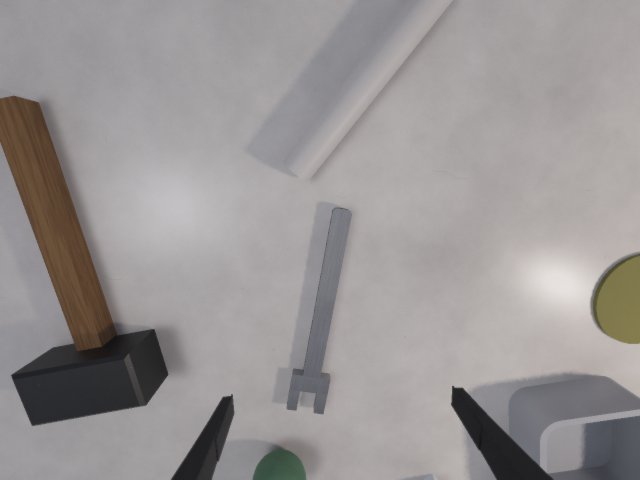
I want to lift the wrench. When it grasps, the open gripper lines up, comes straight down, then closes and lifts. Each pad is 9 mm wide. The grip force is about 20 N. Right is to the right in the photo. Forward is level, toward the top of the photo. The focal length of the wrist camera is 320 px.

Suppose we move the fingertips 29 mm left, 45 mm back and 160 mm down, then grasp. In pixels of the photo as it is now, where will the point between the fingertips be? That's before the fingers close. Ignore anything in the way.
[294, 324]

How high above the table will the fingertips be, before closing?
6 mm

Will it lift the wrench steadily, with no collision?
Yes
